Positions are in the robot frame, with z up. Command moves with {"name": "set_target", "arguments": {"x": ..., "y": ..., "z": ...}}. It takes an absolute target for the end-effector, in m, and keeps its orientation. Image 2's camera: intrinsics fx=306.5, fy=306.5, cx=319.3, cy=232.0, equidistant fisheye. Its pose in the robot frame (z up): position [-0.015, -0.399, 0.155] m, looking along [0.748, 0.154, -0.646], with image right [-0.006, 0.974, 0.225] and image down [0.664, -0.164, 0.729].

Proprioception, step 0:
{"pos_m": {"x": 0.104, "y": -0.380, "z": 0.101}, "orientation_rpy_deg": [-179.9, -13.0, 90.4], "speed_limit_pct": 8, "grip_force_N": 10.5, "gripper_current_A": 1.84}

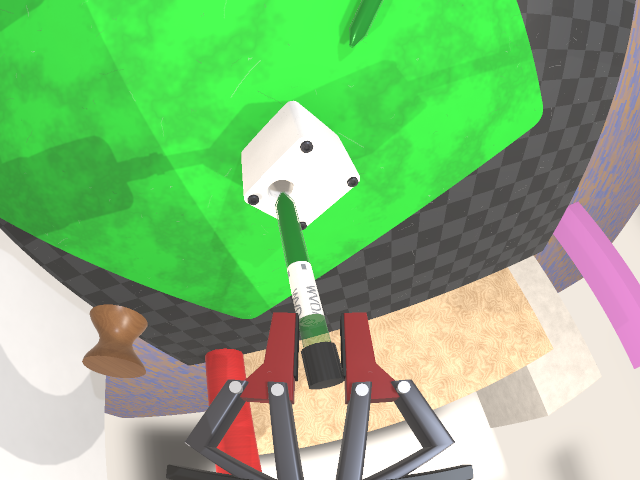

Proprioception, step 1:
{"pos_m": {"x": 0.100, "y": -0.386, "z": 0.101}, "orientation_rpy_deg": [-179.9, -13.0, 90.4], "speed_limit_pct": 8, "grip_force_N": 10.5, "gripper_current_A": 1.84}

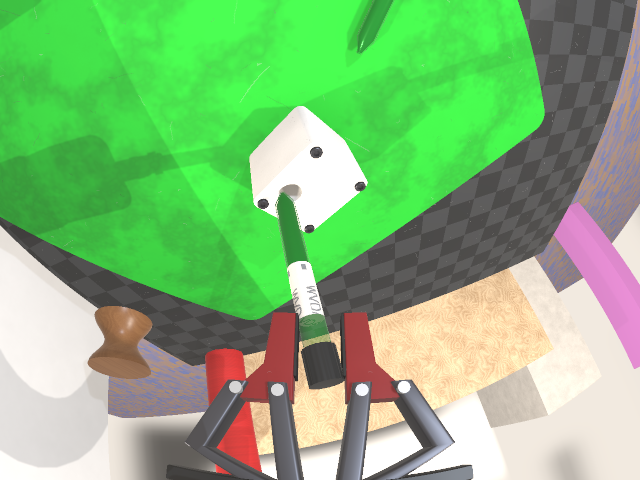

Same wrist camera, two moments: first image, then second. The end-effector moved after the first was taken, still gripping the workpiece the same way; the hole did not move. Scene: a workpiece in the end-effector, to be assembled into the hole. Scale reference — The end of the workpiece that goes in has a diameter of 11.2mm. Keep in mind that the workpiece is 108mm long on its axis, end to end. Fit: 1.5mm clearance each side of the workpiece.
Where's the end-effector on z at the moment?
0.101
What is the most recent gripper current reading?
1.84 A
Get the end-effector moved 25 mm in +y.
{"name": "set_target", "arguments": {"x": 0.100, "y": -0.361, "z": 0.101}}
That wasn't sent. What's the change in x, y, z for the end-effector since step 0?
{"x": -0.004, "y": -0.006, "z": 0.000}
